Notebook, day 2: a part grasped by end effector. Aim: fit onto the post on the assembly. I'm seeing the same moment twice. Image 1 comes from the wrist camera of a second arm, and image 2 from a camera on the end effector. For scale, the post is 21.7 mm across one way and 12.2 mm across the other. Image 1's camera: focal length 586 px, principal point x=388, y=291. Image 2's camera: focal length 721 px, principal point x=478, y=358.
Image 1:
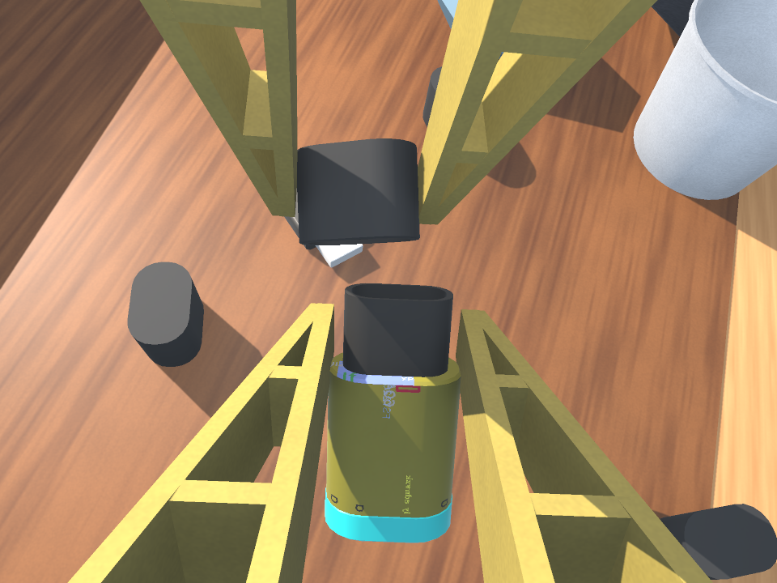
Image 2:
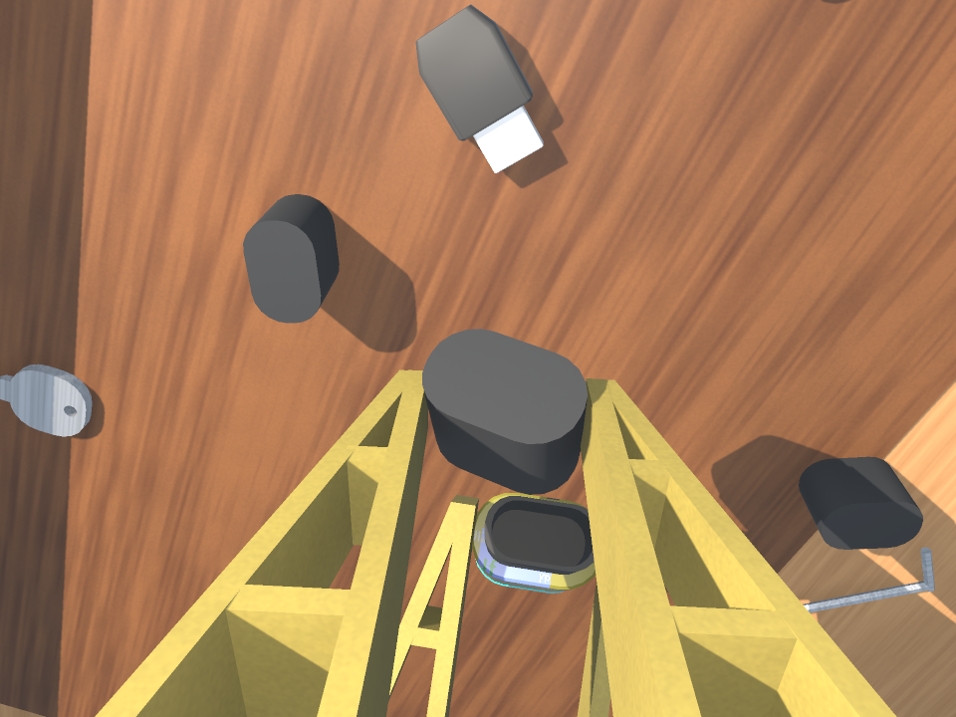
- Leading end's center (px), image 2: x=507, y=440
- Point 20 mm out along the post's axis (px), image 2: x=550, y=521
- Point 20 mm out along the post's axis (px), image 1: x=404, y=190
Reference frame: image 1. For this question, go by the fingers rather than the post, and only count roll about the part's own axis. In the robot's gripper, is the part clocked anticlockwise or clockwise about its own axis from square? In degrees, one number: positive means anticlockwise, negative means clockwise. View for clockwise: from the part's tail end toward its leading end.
-23
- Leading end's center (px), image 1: x=359, y=241
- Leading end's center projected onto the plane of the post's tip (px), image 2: x=506, y=448
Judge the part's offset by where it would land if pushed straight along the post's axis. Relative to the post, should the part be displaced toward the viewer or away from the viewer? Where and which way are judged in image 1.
Toward the viewer
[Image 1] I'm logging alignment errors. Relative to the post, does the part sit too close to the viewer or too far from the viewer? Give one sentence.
It sits too far from the viewer.
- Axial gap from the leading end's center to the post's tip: 7 mm
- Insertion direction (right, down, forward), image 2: [0.02, 0.32, 0.95]
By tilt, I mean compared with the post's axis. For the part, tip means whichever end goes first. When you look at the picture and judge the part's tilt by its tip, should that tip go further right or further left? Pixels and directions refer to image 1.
The tip should go further left.
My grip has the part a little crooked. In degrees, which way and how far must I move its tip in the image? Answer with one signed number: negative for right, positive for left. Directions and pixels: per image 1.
4°
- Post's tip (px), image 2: x=542, y=532
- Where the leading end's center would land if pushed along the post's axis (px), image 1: x=358, y=273
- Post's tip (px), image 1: x=399, y=291
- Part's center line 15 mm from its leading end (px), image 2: x=504, y=399
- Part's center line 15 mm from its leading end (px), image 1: x=356, y=173
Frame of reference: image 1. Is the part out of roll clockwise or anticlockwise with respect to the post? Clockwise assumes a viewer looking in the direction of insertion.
Clockwise
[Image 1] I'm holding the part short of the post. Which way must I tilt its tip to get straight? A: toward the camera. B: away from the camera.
B
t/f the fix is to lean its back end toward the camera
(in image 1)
true
